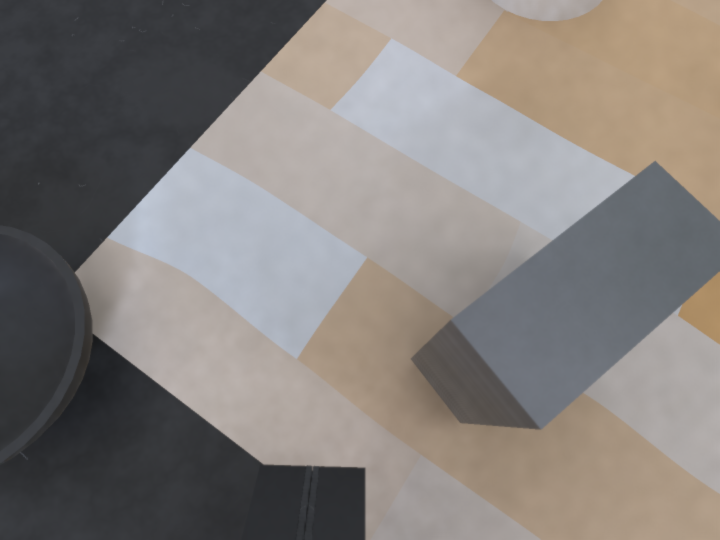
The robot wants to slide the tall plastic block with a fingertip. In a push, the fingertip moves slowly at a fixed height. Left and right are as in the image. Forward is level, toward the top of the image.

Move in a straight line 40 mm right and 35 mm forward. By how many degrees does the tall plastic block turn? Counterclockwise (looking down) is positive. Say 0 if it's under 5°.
0

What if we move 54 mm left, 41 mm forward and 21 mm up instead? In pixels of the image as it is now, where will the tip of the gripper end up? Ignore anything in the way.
(100, 323)

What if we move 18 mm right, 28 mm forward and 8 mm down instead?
(377, 387)
